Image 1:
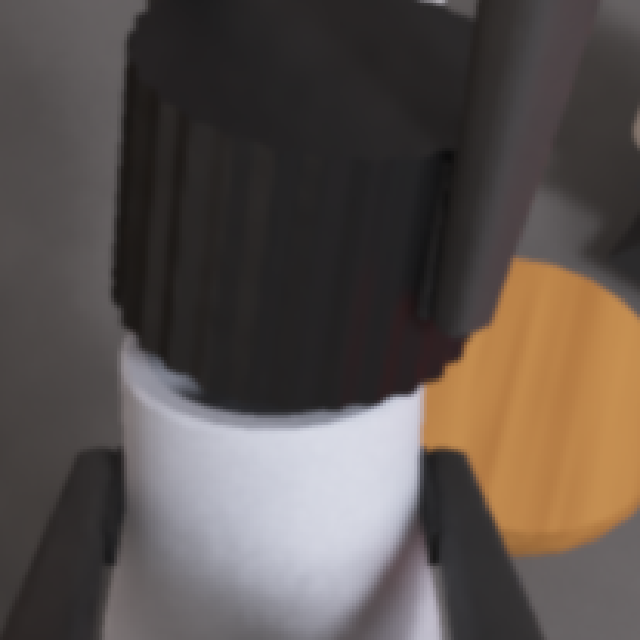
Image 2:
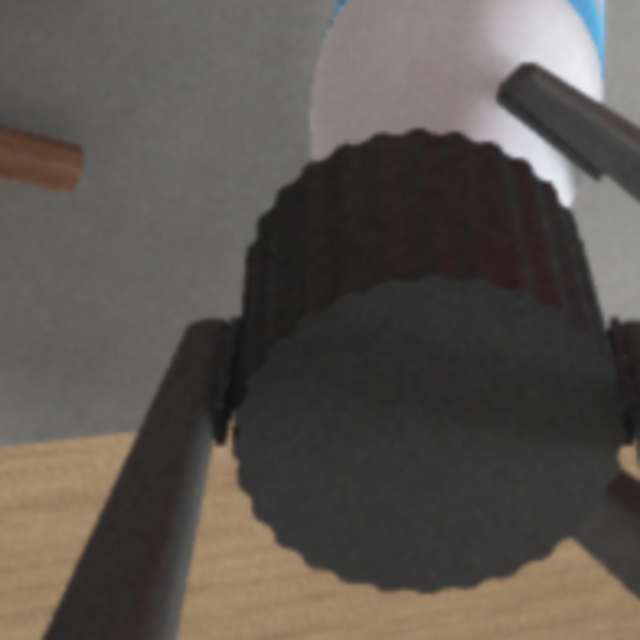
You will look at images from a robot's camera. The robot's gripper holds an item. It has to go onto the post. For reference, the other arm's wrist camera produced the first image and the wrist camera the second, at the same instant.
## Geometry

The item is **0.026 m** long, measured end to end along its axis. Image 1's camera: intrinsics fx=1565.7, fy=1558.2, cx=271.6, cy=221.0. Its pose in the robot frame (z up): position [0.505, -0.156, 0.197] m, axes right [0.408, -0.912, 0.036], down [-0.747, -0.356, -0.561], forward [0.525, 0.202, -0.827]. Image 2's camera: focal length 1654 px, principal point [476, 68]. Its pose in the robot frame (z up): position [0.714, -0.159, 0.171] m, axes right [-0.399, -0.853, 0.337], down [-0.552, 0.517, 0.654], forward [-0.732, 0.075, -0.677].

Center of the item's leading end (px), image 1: [293, 293]
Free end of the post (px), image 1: [272, 348]
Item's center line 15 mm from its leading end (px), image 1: [311, 162]
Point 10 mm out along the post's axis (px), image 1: [272, 257]
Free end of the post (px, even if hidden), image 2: [423, 274]
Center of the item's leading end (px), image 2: [416, 280]
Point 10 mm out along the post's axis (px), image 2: [412, 330]
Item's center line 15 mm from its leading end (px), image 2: [424, 368]
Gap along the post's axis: 5.1 mm
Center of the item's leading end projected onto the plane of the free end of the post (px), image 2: [421, 253]
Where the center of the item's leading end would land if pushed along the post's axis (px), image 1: [292, 339]
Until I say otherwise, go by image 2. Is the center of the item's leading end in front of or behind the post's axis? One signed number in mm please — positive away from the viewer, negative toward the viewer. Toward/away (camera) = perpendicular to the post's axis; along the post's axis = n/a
-2.7
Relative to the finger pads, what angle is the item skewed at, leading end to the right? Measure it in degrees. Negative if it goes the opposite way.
-3.5
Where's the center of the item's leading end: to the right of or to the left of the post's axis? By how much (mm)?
Left, 0.6 mm
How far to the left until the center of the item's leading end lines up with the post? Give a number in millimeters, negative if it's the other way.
-0.6
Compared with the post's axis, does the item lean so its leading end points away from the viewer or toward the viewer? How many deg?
Away, 1.9°
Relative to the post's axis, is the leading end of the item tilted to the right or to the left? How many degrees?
Left, 9.3°
